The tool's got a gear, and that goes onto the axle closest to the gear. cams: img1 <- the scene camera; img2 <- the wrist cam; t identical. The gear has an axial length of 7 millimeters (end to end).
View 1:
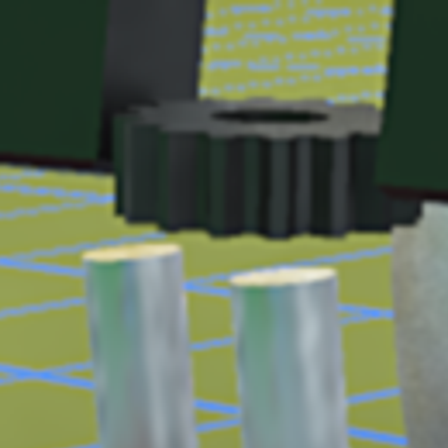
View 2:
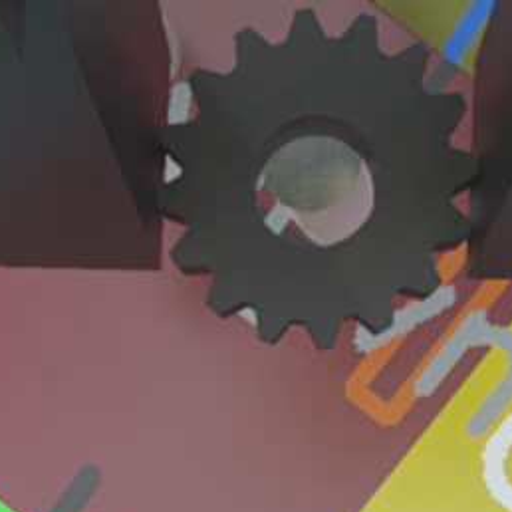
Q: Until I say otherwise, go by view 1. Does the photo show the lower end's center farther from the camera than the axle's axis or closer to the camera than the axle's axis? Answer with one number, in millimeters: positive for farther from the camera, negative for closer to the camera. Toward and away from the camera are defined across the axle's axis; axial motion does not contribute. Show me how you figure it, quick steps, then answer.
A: Lower end at (268, 216), axle at (282, 276)
Gap along the axis ≈ 4.9 mm
Pushed straight on, it lands at (273, 283)
Its miss has a component of 6.5 px closer to the camera
Scale that way ≈ 1.83 px/mm
Offset = 6.5 / 1.83 = 3.6 mm
So: -3.6

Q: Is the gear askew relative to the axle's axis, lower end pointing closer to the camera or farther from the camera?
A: Farther

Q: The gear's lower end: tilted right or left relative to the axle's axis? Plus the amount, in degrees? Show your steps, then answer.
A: Lower end at (268, 216)
10 mm back along its center line: (270, 74)
If it were straight, that would be at (257, 74)
The difference has a component of 13.2 px right
At about 14.02 px/mm, that's 13.2 / 14.02 = 0.9 mm
Its rear end leans asin(0.9 / 10) = 5° that way, so its lower end points left
So: Left, 5 degrees
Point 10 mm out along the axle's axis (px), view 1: (272, 137)
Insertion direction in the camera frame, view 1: [0.08, 0.95, 0.32]
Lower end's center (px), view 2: (314, 197)
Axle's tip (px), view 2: (310, 159)
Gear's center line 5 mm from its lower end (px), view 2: (315, 186)
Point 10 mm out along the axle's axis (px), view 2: (296, 133)
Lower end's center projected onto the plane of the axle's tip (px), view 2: (320, 206)

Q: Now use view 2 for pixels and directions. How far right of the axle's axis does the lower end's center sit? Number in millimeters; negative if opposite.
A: 0.8
